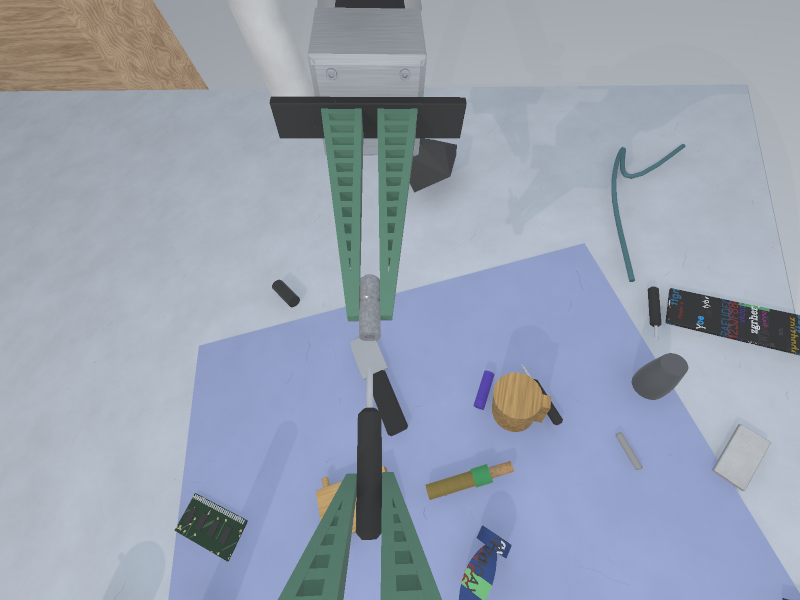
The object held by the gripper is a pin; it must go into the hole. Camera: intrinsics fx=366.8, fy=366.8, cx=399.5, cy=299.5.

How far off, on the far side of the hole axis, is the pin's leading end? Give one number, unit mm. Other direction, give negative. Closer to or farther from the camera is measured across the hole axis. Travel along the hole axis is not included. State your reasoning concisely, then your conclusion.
Tip at (369,365), hole at (369,336)
Gap along the axis ≈ 0.4 mm
Pushed straight in, it lands at (369,364)
Its miss has a component of 27.5 px farther from the camera
Scale that way ≈ 0.97 px/mm
Offset = 27.5 / 0.97 = 28.4 mm
So: 28.4
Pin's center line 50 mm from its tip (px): (369,503)
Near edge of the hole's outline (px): (369,334)
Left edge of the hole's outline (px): (364,336)
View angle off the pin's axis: 71°
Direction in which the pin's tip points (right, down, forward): [-0.04, -0.87, 0.49]
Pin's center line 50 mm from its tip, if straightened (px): (369,503)
